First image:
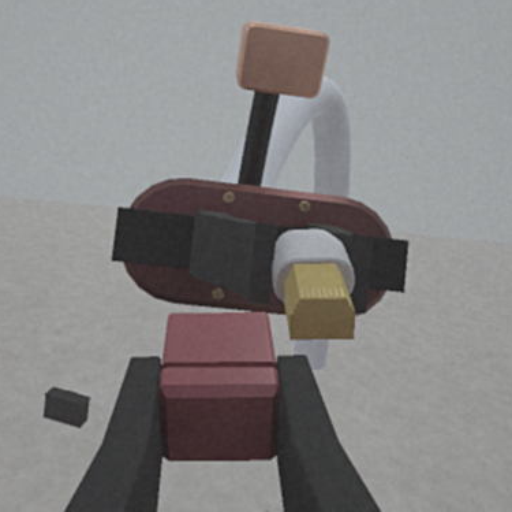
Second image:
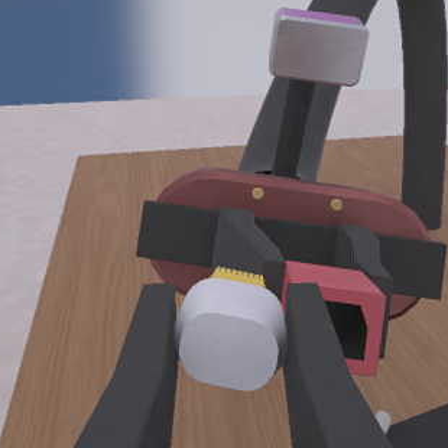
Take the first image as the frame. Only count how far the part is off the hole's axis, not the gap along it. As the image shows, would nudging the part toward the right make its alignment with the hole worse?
Yes
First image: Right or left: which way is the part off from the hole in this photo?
It's off to the right.
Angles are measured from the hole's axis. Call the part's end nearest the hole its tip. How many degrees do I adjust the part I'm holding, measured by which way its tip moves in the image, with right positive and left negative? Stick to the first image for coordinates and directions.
2°
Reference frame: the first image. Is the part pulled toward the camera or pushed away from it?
pulled
